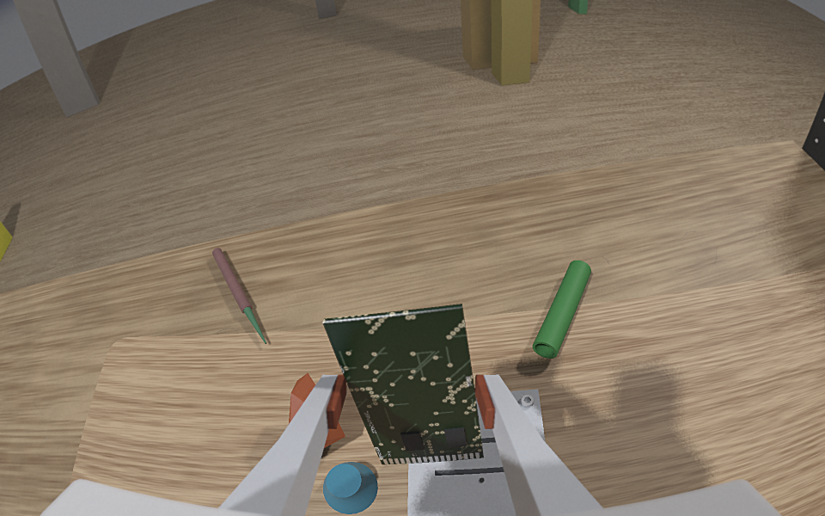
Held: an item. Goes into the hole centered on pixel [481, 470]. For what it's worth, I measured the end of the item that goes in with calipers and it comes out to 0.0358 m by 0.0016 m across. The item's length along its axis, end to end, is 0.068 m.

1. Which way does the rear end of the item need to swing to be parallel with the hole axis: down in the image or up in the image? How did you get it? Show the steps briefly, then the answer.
Tip at (432, 460)
50 mm back along its center line: (404, 364)
If it were straight, that would be at (421, 404)
The difference has a component of 44.9 px up in the image
At about 3.37 px/mm, that's 44.9 / 3.37 = 13.3 mm
Its rear end leans asin(13.3 / 50) = 15° that way, so its tip points down in the image
Final answer: Down

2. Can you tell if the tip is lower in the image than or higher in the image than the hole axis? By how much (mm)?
0.9 mm lower

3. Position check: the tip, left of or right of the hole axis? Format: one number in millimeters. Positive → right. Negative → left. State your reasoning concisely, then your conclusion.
Tip at (432, 460), hole at (481, 470)
Gap along the axis ≈ 21.4 mm
Pushed straight in, it lands at (435, 475)
Its miss has a component of 46.4 px left
Scale that way ≈ 2.57 px/mm
Offset = 46.4 / 2.57 = 18.1 mm
Final answer: -18.1

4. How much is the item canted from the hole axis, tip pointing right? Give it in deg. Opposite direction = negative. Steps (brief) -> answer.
Tip at (432, 460)
50 mm back along its center line: (404, 364)
If it were straight, that would be at (421, 404)
The difference has a component of 17.7 px left
At about 3.8 px/mm, that's 17.7 / 3.8 = 4.7 mm
Its rear end leans asin(4.7 / 50) = 5° that way, so its tip points right
Final answer: 5

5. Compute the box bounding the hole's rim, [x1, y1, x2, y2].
[434, 465, 527, 475]

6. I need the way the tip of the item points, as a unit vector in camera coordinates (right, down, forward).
[0.18, 0.84, 0.52]

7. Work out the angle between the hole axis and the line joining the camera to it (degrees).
15

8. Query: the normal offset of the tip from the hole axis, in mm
18.1

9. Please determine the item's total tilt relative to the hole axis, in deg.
16
